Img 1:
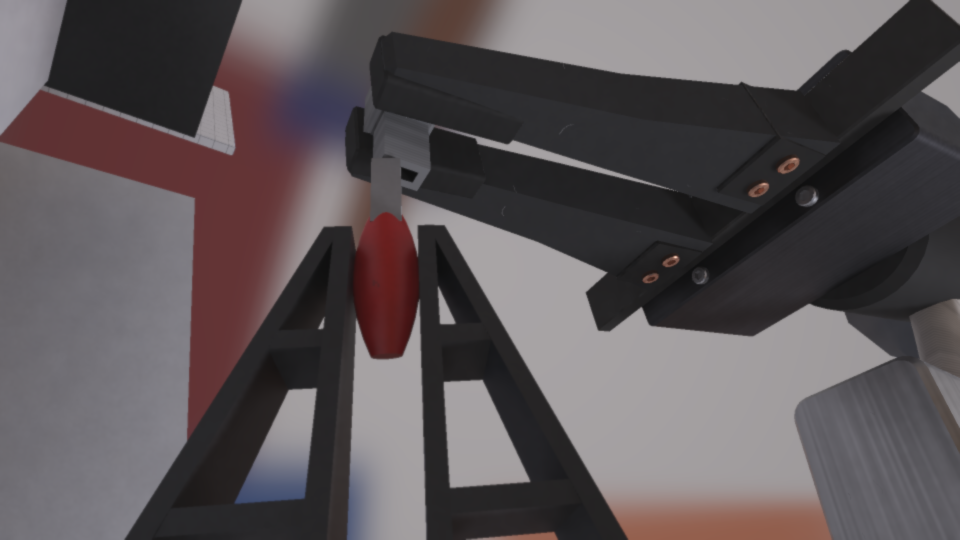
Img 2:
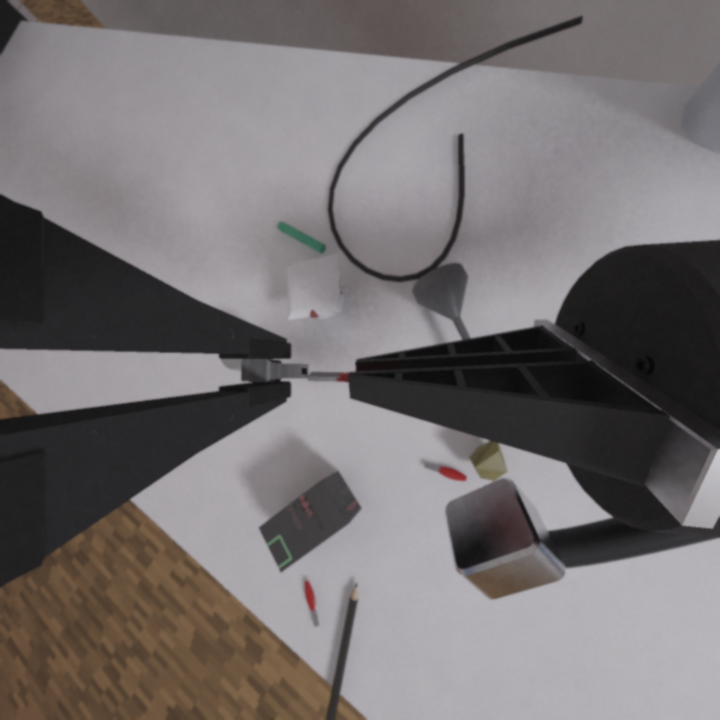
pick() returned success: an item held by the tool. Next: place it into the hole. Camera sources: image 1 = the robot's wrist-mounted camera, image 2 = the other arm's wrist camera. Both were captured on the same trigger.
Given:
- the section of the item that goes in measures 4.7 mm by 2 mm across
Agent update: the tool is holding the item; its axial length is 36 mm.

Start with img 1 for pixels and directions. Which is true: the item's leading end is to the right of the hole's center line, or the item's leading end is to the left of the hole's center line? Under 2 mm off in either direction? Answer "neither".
left
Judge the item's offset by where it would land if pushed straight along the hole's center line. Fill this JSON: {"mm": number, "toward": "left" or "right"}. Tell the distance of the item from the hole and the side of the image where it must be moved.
{"mm": 2.5, "toward": "right"}
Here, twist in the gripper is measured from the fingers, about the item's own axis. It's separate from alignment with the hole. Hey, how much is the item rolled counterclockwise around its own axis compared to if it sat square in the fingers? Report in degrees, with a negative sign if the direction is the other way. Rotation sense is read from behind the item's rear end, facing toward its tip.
0
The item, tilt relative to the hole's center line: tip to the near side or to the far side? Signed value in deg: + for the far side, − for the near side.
0
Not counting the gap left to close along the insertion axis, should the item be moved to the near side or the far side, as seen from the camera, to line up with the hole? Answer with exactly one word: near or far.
far
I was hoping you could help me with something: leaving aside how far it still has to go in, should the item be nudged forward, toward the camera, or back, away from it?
back
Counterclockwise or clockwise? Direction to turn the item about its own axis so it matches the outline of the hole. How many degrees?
25° clockwise
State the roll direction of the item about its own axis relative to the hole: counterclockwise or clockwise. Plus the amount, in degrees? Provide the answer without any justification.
25° counterclockwise
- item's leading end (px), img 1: (386, 162)
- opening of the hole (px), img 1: (401, 173)
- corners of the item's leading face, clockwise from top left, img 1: (371, 157), (400, 157), (400, 166), (372, 166)
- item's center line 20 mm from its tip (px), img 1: (386, 258)
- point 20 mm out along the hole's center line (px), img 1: (402, 266)
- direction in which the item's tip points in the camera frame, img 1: [-0.10, -0.81, 0.58]
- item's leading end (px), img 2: (309, 376)
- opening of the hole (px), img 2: (304, 371)
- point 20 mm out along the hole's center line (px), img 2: (354, 372)
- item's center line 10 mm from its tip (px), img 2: (333, 376)
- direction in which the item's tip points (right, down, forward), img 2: [-0.98, -0.01, 0.21]
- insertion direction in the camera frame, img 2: [-0.98, -0.01, 0.20]
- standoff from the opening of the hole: 0.9 mm
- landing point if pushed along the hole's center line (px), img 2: (307, 376)
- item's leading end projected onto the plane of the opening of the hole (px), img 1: (386, 158)
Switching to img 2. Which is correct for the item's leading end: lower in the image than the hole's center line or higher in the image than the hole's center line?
lower
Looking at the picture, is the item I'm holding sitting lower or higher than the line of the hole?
lower
